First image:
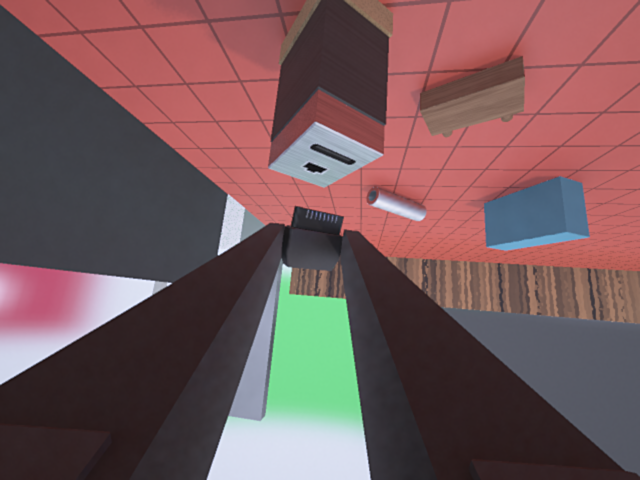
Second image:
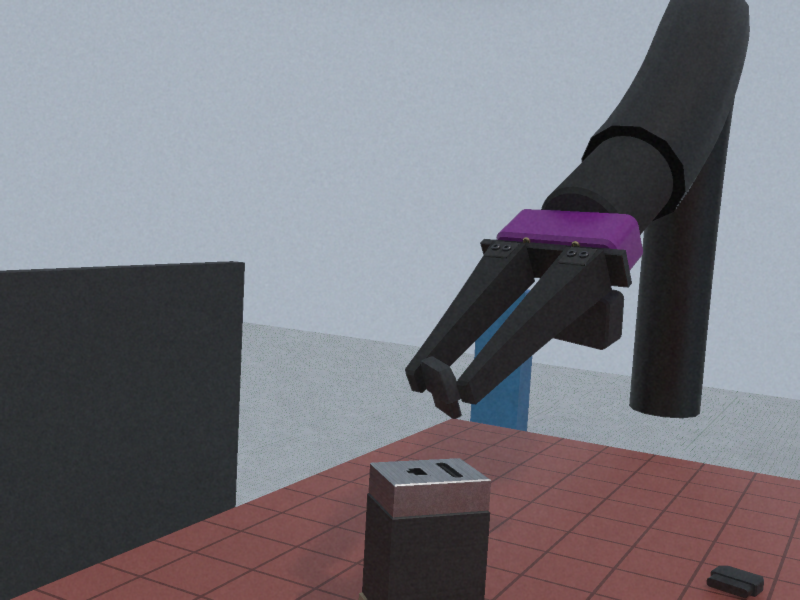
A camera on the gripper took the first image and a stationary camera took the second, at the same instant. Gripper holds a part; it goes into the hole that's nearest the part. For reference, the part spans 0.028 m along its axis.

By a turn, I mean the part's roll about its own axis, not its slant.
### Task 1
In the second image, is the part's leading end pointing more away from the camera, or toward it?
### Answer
away

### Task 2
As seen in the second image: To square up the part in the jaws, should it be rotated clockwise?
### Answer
no

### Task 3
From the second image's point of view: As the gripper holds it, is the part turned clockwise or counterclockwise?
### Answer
clockwise
